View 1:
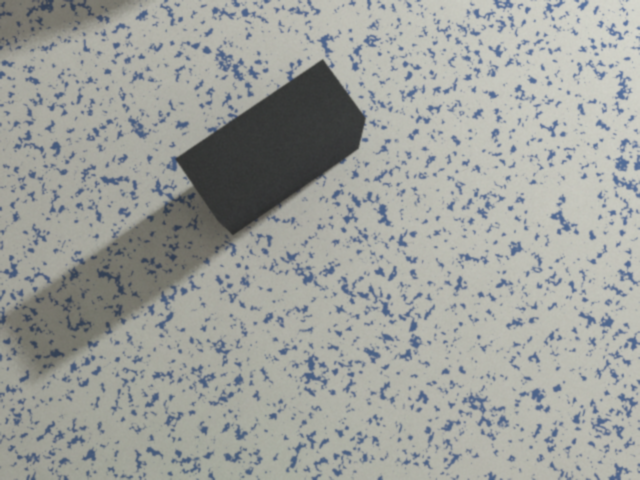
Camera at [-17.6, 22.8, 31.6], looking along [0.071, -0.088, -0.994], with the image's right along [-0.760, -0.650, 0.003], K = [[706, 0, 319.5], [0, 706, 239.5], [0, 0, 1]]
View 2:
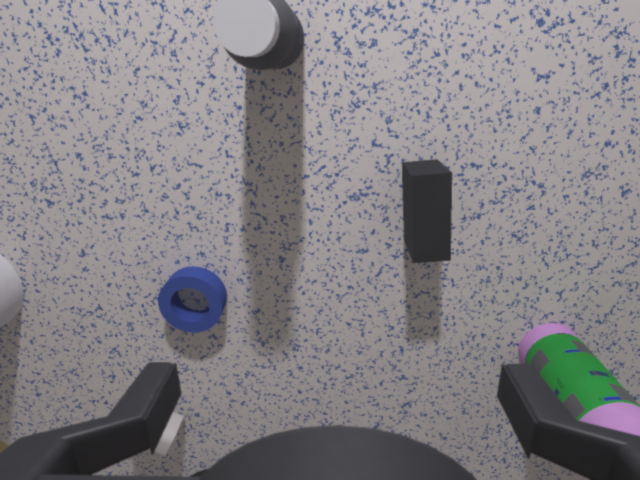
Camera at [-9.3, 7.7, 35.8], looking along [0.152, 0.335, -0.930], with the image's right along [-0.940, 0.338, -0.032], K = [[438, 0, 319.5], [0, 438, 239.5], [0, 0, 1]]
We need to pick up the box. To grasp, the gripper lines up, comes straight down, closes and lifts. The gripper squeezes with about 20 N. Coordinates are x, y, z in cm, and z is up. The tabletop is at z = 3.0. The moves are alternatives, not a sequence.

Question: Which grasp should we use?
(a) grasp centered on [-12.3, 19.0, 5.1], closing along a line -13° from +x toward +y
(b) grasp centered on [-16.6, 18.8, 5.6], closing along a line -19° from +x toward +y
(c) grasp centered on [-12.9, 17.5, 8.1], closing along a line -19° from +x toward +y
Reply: (a)

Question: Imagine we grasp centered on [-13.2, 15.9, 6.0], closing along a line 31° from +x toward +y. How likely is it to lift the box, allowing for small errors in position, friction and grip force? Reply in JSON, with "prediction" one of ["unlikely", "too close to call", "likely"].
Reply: {"prediction": "unlikely"}

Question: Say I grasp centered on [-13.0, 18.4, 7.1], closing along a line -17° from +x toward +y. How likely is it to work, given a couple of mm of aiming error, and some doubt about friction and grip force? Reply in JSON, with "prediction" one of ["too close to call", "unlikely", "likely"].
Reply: {"prediction": "likely"}

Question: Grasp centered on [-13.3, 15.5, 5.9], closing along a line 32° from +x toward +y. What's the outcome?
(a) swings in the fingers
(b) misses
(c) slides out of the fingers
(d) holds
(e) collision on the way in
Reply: c

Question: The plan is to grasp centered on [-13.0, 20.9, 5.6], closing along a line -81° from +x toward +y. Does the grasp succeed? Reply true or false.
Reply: false
